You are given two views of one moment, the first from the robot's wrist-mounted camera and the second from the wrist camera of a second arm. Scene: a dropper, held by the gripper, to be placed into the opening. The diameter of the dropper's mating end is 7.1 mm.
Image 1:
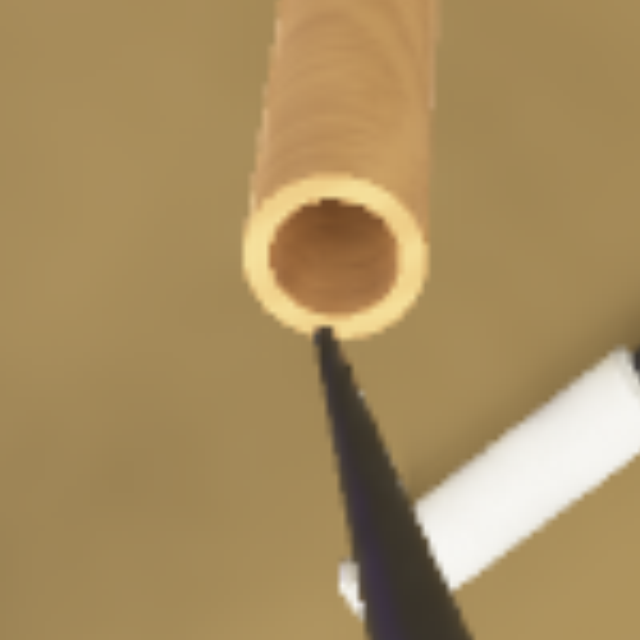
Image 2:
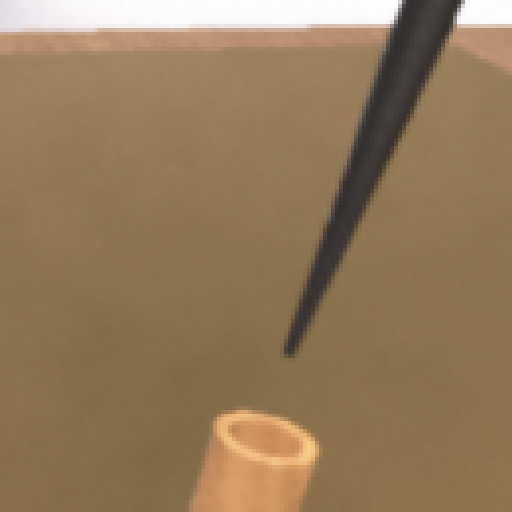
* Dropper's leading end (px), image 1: [324, 335]
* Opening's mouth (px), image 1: [334, 258]
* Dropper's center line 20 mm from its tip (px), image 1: [378, 510]
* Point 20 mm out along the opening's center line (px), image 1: [319, 420]
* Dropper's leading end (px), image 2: [287, 355]
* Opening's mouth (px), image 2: [266, 438]
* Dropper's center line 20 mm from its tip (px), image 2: [355, 192]
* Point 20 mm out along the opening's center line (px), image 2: [313, 281]
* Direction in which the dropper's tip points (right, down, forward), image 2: [-0.35, 0.91, 0.21]
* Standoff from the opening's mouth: 11 mm
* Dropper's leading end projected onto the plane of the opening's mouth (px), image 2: [263, 437]
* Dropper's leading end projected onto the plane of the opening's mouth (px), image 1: [332, 253]
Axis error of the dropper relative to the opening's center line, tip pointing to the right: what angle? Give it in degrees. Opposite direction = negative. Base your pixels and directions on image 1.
-12.0
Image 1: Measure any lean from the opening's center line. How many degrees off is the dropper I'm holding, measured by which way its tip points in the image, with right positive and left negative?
-12.0°
